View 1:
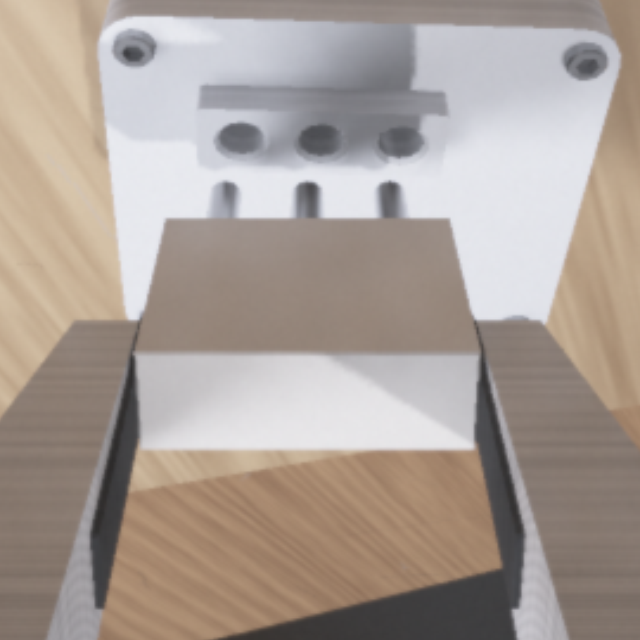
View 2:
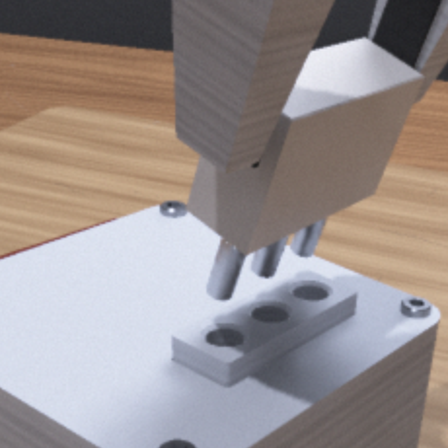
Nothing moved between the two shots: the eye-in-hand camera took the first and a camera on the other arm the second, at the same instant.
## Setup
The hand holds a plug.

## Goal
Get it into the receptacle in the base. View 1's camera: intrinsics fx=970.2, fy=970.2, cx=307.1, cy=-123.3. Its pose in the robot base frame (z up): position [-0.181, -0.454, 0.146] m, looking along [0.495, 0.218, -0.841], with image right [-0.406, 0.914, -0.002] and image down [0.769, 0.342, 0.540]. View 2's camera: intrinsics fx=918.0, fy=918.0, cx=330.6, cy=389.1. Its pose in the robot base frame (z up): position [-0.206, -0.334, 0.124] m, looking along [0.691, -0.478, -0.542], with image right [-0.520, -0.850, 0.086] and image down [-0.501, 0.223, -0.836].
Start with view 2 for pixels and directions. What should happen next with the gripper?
Tilt the plug's tail end 13.7 degrees left and 10.5 degrees to the far side, pivoting on its leading end. Roll it 2.2 degrees clockwise, as seen from its tail end. Shift the plug 1.8 mm right and 3.9 mm to the near side. Then push it straight in.

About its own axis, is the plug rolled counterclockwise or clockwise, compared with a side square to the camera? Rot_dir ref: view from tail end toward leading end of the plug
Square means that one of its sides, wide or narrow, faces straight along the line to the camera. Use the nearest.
clockwise
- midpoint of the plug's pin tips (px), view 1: [307, 194]
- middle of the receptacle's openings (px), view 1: [321, 144]
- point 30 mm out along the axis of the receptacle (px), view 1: [324, 330]
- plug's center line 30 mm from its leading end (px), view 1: [307, 344]
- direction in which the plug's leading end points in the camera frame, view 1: [0.00, -0.27, 0.96]
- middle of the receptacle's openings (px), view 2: [270, 311]
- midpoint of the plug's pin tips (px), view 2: [262, 269]
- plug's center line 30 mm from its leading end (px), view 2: [314, 123]
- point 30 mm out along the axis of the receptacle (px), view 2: [279, 148]
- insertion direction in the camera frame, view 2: [-0.09, 0.84, 0.54]
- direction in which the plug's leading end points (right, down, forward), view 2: [-0.32, 0.69, 0.65]
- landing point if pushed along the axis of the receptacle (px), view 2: [261, 300]
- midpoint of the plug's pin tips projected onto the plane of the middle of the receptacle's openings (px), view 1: [307, 161]
